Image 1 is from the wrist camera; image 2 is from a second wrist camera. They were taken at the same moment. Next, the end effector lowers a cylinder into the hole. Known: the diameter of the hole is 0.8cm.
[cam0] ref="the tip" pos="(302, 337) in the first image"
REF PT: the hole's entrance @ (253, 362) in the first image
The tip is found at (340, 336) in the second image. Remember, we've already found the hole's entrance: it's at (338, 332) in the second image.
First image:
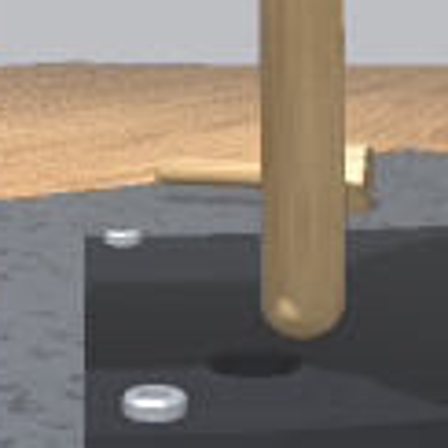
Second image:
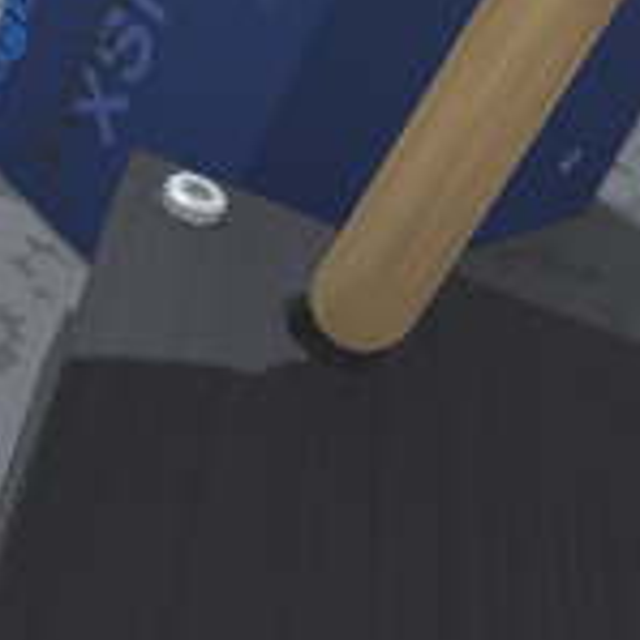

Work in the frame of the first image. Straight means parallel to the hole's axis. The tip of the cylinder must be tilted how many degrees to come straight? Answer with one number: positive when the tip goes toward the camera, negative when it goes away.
-4°

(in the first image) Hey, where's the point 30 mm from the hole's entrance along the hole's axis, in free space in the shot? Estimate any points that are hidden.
(256, 29)

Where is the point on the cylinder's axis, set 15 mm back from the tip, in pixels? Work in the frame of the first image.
(303, 171)

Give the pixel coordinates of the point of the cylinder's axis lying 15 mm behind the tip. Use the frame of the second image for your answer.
(443, 174)

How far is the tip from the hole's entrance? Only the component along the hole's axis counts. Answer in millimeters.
2.4 mm

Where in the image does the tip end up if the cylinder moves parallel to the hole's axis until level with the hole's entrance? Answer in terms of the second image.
(327, 361)

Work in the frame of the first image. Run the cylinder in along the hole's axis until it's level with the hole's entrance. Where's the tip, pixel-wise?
(301, 362)

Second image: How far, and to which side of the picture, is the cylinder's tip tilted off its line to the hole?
4° to the left
